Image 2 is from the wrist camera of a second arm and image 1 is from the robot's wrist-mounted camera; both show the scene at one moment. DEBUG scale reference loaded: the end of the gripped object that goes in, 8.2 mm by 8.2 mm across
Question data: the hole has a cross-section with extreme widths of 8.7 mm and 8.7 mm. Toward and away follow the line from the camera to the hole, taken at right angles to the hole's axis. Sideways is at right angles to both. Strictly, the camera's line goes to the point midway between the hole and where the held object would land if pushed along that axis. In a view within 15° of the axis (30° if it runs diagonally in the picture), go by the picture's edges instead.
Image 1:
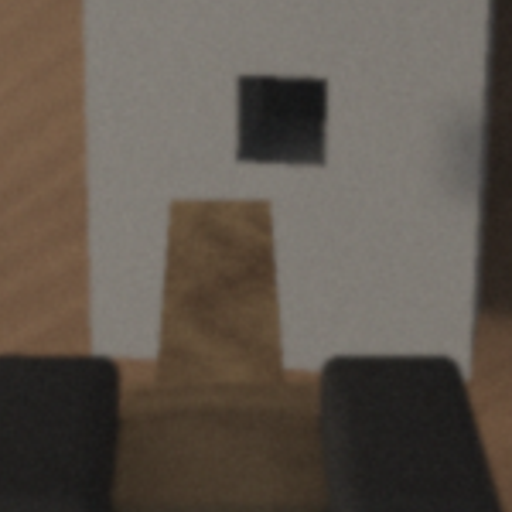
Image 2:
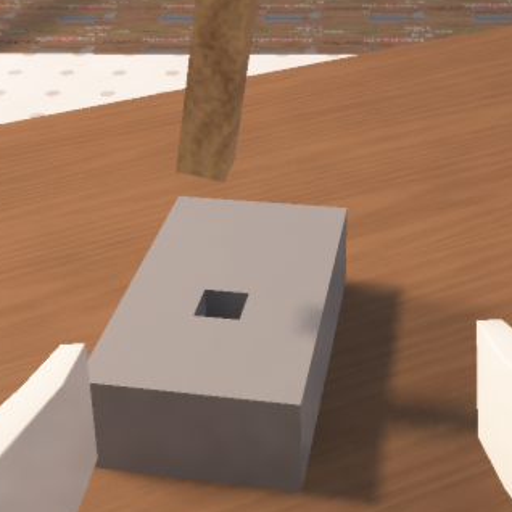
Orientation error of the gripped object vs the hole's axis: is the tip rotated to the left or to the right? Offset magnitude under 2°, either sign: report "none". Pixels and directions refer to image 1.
Left
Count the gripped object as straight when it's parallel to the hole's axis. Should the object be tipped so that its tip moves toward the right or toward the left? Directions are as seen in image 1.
Its tip should move toward the right.
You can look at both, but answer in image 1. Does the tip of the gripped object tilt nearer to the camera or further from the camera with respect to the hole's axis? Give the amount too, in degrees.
5° further
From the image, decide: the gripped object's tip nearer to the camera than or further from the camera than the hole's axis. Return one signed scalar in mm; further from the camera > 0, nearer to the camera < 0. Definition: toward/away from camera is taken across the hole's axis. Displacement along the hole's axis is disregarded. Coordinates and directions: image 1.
3
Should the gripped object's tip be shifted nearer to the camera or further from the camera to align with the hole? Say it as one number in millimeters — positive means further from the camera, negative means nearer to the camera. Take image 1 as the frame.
-3
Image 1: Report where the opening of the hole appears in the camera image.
(281, 120)
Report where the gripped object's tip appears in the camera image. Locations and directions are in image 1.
(220, 247)
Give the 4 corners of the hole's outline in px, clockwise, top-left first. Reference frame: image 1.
(236, 74), (327, 78), (325, 166), (236, 162)
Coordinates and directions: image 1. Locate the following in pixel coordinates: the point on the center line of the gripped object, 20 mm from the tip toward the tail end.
(220, 336)
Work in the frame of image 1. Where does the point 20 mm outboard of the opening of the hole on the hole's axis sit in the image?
(248, 182)
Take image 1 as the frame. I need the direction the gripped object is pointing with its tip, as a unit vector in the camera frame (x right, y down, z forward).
[0.01, -0.35, 0.94]
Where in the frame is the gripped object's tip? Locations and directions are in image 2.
(205, 166)
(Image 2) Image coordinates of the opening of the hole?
(221, 304)
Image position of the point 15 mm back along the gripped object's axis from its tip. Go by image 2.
(216, 85)
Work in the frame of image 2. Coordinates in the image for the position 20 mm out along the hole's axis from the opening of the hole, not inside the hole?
(216, 211)
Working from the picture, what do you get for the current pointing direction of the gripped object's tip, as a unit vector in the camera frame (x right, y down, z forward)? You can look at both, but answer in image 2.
[-0.15, 0.84, 0.52]
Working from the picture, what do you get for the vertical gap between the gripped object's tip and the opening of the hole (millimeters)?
30
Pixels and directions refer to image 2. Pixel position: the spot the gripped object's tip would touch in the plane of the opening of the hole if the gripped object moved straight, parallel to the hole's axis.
(215, 311)
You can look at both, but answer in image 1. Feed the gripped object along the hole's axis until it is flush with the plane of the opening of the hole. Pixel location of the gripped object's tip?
(274, 145)
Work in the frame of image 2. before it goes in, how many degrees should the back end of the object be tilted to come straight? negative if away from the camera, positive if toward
-2°
